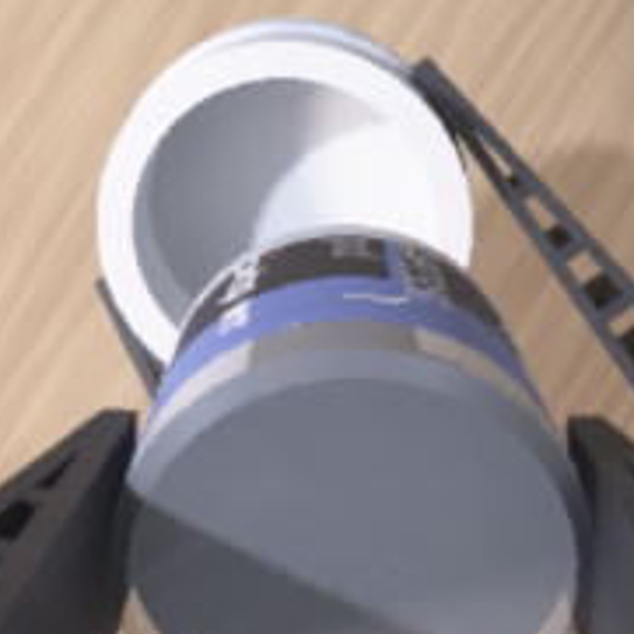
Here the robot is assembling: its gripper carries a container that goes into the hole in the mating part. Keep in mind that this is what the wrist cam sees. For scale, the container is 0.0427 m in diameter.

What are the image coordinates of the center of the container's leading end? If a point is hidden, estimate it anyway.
[344, 388]
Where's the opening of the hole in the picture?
[283, 228]
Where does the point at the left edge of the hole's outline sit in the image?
[131, 226]
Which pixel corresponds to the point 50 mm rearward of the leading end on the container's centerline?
[352, 563]
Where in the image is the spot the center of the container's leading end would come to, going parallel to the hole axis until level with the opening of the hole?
[345, 267]
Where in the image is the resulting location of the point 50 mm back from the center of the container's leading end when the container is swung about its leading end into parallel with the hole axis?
[342, 565]
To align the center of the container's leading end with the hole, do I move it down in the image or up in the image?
up
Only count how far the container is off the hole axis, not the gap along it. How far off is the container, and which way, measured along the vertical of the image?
6.6 mm toward the bottom
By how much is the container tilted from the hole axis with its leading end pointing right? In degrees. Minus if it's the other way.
-1
